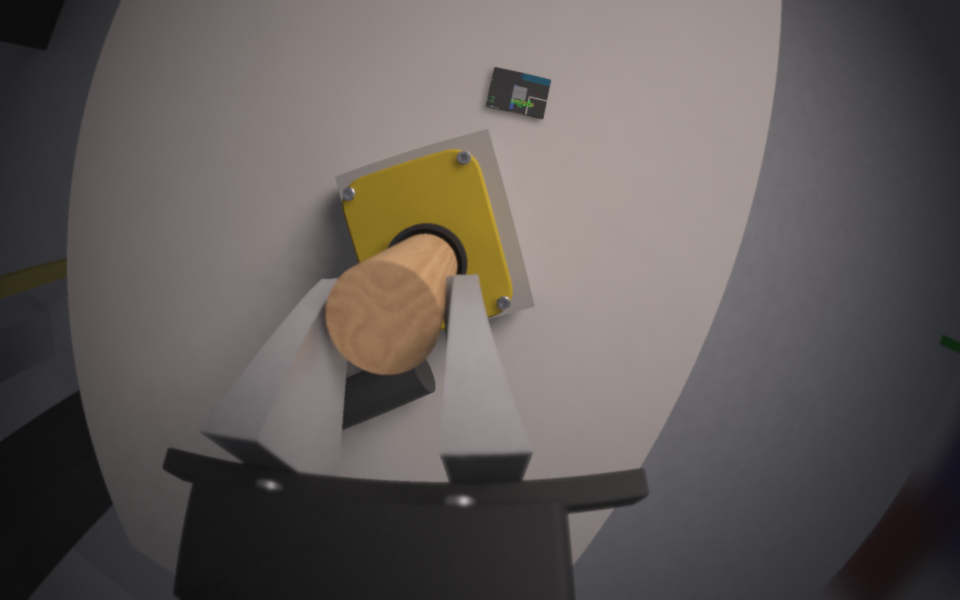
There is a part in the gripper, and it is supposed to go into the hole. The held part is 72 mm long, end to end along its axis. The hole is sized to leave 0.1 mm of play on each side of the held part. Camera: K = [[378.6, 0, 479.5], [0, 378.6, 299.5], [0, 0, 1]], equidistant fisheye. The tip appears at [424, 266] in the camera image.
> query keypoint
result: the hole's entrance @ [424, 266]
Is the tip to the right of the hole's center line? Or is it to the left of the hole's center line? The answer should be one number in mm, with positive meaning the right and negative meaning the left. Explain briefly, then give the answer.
Tip at [424, 266], hole at [424, 266]
Gap along the axis ≈ 0.2 mm
Pushed straight in, it lands at [424, 266]
Its miss has a component of 0.0 px to the right
Scale that way ≈ 2.49 px/mm
Offset = 0.0 / 2.49 = 0.0 mm
So: 0.0

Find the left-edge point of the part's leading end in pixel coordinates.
[393, 266]

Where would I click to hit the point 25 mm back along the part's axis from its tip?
[414, 278]

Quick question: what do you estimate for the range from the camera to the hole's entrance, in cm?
15.1 cm

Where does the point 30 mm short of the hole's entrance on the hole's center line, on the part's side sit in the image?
[412, 281]
